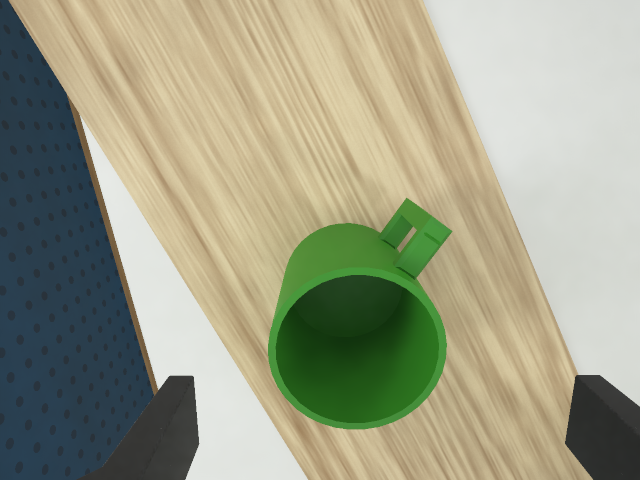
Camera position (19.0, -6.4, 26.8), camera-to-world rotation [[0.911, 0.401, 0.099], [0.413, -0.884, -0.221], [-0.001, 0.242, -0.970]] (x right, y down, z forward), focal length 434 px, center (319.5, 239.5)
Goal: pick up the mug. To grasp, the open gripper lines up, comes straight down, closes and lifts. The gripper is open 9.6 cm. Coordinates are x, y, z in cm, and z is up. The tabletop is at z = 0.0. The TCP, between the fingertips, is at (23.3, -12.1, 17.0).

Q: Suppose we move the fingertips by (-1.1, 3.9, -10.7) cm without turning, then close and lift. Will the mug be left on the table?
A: Yes.
